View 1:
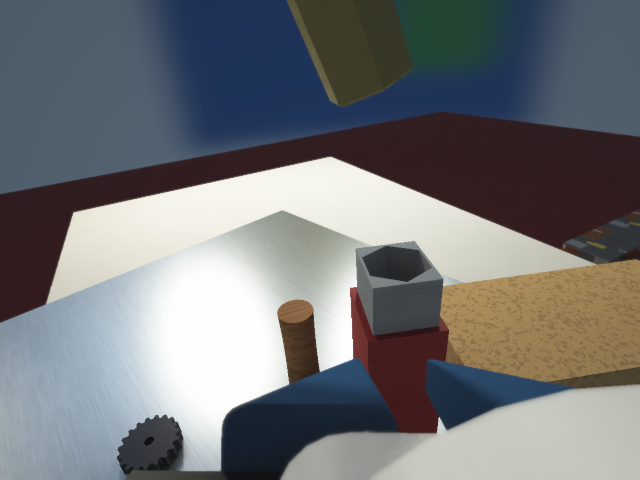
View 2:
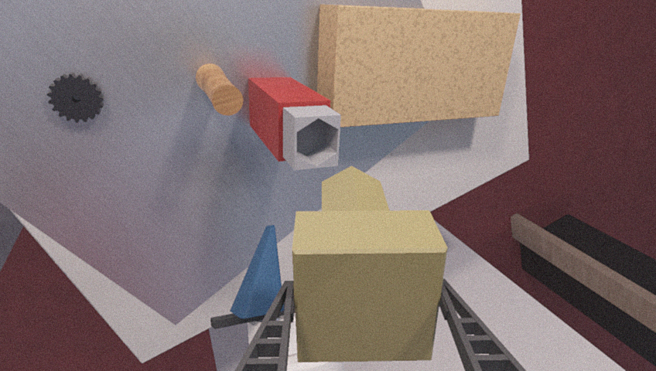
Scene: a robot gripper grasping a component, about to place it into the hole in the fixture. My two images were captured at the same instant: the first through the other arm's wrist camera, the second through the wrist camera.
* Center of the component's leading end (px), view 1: [370, 87]
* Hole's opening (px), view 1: [395, 262]
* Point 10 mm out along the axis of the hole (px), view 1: [396, 244]
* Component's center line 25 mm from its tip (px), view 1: [344, 17]
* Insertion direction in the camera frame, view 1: [0.08, 0.88, 0.47]
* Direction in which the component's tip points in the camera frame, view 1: [0.43, 0.77, 0.48]
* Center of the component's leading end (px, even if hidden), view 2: [350, 195]
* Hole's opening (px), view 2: [317, 142]
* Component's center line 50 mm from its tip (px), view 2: [358, 251]
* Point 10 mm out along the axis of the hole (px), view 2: [322, 147]
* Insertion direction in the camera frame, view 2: [-0.37, -0.39, 0.84]
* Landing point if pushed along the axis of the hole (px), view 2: [300, 146]
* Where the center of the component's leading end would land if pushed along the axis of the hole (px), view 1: [372, 267]
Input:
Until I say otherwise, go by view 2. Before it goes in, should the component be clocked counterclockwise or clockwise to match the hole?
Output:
clockwise
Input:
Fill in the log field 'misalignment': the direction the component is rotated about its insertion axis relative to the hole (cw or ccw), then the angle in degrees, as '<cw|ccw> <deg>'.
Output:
ccw 3
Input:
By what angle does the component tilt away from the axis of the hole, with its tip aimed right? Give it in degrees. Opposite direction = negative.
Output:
21
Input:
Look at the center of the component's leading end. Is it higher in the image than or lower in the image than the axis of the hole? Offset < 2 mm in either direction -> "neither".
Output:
neither
